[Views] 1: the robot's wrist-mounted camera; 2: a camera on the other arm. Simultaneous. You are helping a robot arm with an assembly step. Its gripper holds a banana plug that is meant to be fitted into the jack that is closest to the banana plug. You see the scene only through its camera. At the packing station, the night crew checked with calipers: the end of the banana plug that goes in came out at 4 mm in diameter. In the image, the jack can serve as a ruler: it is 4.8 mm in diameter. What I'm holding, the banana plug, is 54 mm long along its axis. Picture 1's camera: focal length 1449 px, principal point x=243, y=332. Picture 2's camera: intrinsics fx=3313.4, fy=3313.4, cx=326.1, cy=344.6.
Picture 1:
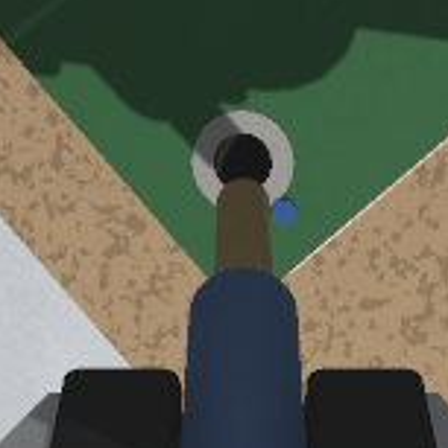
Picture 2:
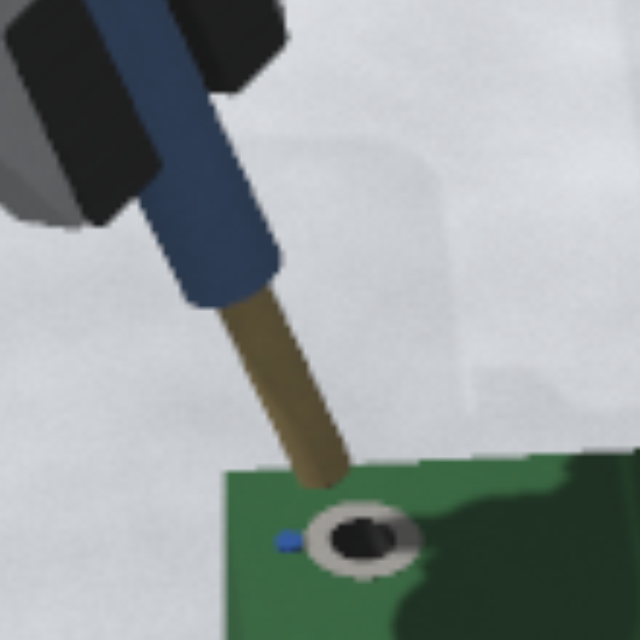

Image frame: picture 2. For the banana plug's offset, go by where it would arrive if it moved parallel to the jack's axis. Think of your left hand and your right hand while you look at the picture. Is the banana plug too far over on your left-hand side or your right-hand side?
It's too far over on the left-hand side.
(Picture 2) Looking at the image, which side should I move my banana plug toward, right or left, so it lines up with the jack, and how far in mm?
Right, 3 mm
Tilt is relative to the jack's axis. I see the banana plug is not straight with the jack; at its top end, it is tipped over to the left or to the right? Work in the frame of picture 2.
It is tipped to the left.
